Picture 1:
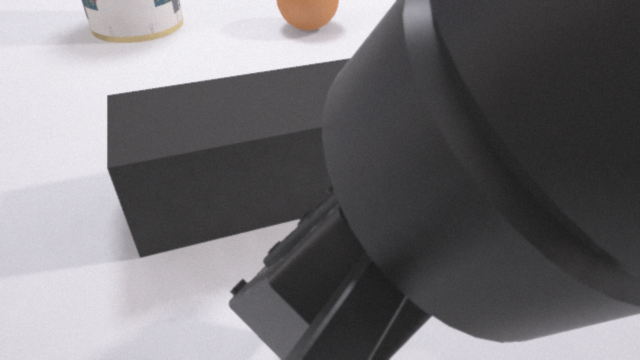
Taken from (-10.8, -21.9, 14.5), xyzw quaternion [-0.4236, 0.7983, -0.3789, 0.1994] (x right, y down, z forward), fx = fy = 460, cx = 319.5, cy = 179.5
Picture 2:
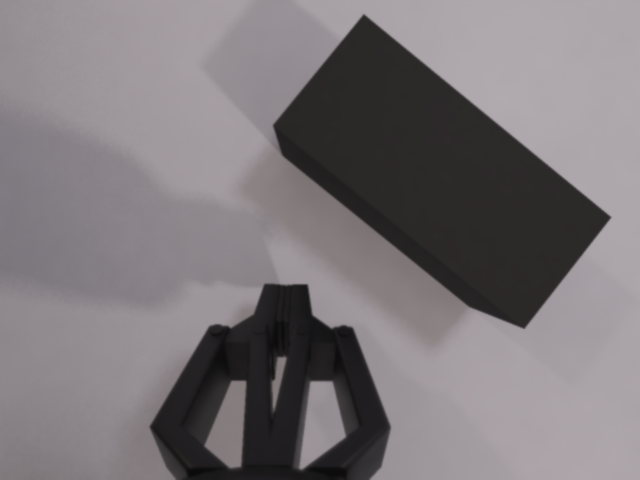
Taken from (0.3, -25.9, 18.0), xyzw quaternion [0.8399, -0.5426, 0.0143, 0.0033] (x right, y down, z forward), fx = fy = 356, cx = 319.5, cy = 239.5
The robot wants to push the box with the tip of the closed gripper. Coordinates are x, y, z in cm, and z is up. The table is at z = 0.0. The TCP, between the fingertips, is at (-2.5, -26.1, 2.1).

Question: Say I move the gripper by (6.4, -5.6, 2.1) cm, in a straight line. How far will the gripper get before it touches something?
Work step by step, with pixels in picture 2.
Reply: Path of the gripper's tip: (286, 302) to (479, 220)
Height above the table: 2.1 cm to 4.2 cm
After 4.6 cm, a finger hits the box at (408, 240).
Answer: About 4.6 cm

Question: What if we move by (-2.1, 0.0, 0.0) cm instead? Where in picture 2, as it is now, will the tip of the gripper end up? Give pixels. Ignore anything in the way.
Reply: (266, 346)

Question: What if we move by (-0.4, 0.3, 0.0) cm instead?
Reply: (275, 308)
